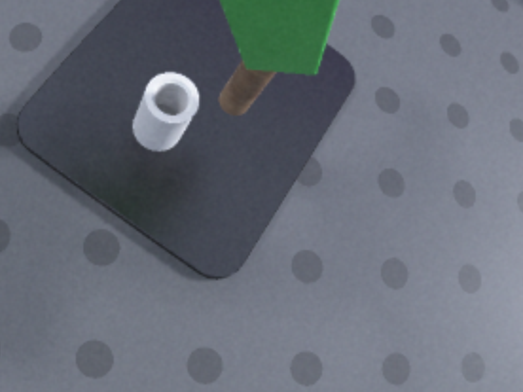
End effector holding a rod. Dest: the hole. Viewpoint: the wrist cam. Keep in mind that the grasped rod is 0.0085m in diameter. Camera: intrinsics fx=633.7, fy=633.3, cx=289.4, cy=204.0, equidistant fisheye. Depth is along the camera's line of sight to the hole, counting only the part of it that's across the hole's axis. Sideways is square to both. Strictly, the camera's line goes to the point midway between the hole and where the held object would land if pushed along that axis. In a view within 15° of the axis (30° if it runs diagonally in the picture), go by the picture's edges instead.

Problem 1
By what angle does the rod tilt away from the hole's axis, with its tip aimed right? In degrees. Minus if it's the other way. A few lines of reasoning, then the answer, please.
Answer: Tip at (234, 101)
10 mm back along its center line: (245, 85)
If it were straight, that would be at (245, 85)
The difference has a component of 0.3 px left
At about 3.89 px/mm, that's 0.3 / 3.89 = 0.1 mm
Its top leans asin(0.1 / 10) = 1° that way, so its tip points right
Answer: 1
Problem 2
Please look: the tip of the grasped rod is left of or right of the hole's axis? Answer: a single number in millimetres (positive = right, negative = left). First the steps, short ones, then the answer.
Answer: Tip at (234, 101), hole at (172, 97)
Gap along the axis ≈ 7.2 mm
Pushed straight in, it lands at (226, 111)
Its miss has a component of 53.5 px right
Scale that way ≈ 3.59 px/mm
Offset = 53.5 / 3.59 = 14.9 mm
Answer: 14.9
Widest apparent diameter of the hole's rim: 35 px
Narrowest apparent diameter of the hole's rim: 31 px
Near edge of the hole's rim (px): (163, 111)
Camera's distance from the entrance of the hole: 17.6 cm
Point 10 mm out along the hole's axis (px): (180, 81)
